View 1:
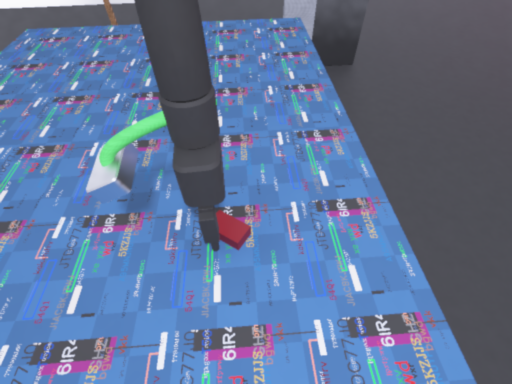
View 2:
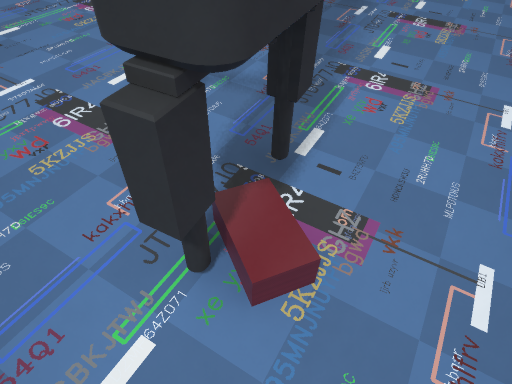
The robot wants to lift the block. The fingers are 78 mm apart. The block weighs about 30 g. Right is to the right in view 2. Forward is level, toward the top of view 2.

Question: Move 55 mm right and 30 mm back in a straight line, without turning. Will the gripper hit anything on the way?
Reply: Yes
